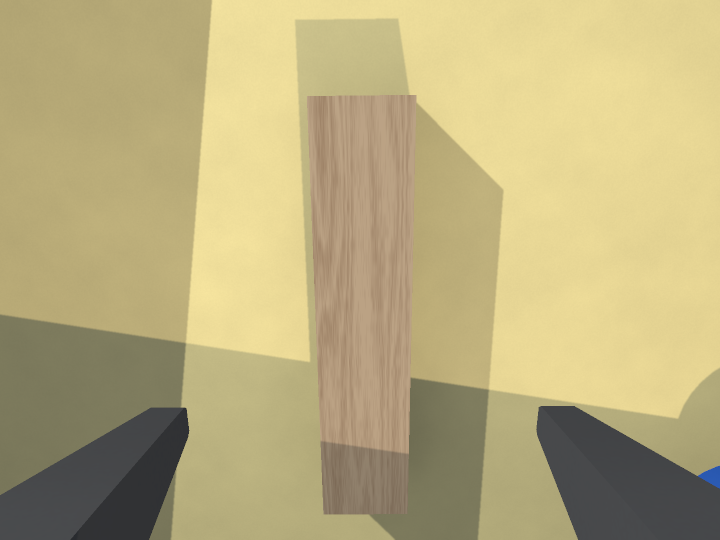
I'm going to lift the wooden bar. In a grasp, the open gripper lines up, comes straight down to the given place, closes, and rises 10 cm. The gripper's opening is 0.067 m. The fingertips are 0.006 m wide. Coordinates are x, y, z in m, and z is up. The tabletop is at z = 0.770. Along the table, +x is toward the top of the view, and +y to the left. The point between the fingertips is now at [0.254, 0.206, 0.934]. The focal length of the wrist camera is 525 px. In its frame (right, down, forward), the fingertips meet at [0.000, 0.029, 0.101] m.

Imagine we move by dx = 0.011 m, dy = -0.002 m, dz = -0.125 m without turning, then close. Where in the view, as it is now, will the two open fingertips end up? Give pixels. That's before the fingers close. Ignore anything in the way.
[286, 220] and [448, 220]

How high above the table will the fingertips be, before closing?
0.039 m

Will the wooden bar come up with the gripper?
No
